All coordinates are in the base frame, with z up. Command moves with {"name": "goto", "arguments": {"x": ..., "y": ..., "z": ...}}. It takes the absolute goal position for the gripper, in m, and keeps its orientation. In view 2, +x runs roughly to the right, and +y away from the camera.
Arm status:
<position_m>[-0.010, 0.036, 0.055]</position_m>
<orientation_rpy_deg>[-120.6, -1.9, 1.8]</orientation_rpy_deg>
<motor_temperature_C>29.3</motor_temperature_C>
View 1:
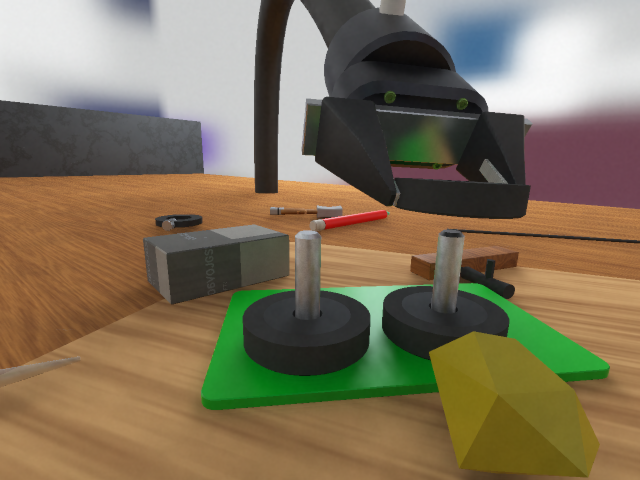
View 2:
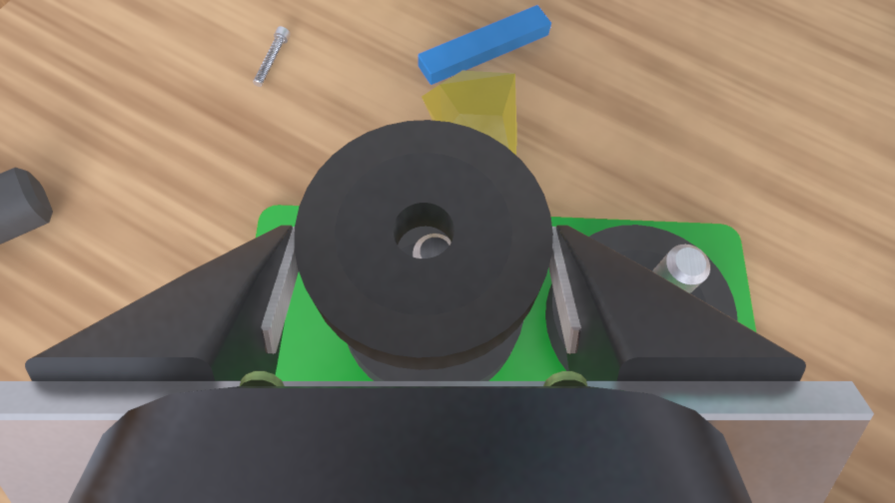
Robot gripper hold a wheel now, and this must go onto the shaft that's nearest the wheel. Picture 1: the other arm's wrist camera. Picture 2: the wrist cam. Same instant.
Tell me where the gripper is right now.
[-0.010, 0.036, 0.055]
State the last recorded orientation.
[-120.6, -1.9, 1.8]
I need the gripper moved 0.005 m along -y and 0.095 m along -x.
{"name": "goto", "arguments": {"x": -0.105, "y": 0.031, "z": 0.055}}
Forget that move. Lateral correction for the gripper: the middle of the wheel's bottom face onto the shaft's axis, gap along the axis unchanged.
{"name": "goto", "arguments": {"x": -0.008, "y": 0.039, "z": 0.055}}
